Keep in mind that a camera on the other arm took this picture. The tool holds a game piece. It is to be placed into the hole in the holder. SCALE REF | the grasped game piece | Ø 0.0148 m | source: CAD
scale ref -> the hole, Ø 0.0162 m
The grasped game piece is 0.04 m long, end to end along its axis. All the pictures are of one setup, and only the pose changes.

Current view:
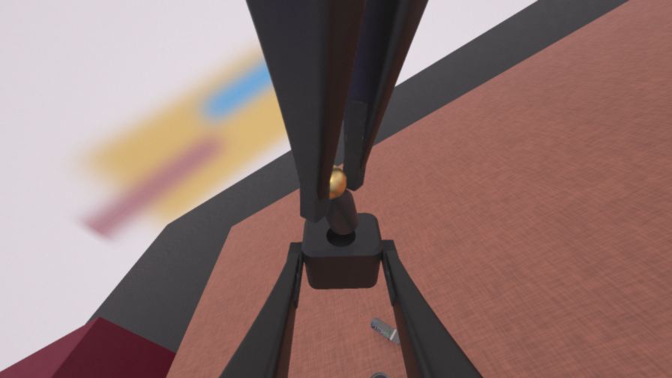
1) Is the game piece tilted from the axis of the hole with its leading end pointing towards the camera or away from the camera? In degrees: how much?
Away, 15°

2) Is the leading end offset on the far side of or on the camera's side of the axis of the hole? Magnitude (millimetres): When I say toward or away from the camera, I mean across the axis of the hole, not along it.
Camera's side, 3.0 mm
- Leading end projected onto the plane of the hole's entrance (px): (344, 239)

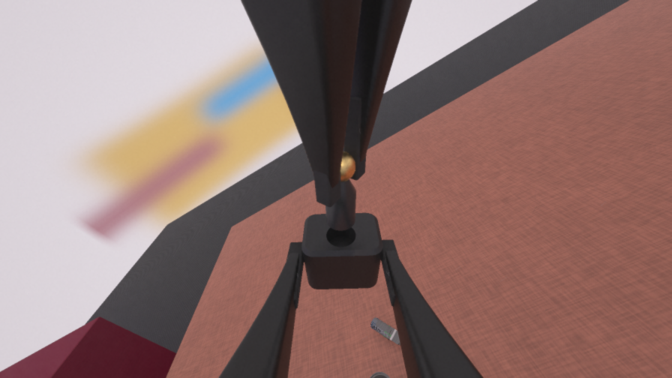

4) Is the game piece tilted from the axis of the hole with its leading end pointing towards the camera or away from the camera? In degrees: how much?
0°

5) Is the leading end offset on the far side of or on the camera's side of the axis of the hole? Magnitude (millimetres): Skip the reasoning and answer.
0.0 mm
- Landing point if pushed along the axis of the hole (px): (341, 234)

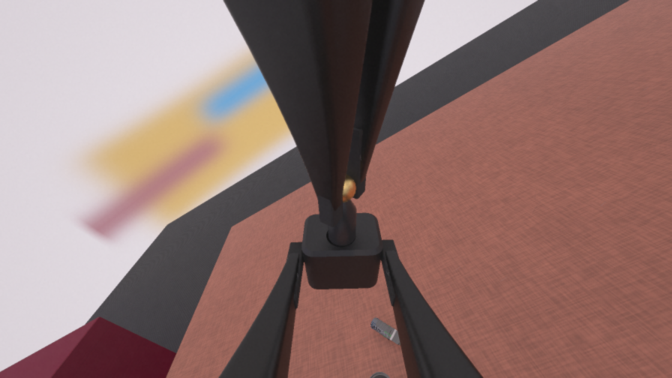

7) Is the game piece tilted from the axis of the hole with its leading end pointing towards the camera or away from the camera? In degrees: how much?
0°

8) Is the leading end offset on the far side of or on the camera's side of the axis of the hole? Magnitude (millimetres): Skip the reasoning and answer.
Camera's side, 0.4 mm
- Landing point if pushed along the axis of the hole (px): (342, 235)

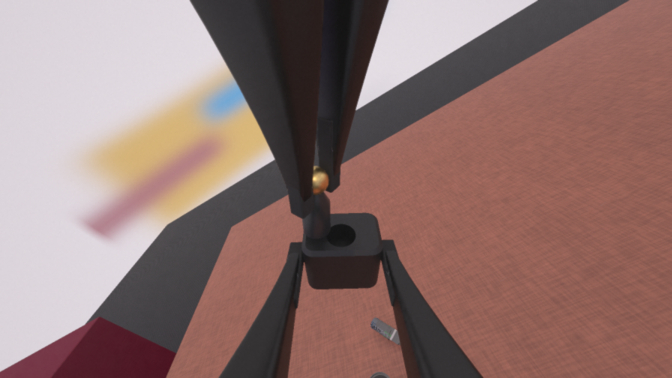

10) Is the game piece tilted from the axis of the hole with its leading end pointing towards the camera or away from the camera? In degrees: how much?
0°

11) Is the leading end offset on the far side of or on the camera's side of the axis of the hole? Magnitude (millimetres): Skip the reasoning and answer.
Far side, 3.0 mm
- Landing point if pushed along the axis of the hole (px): (317, 232)

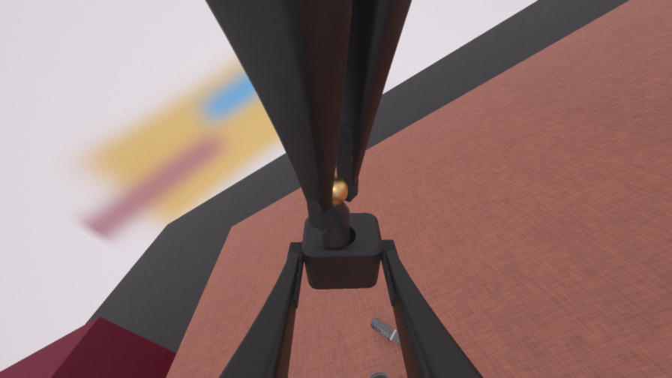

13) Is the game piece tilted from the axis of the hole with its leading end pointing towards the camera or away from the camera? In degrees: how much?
Away, 3°

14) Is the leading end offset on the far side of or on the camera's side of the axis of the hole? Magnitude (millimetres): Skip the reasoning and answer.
Camera's side, 2.2 mm
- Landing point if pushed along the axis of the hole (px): (335, 238)
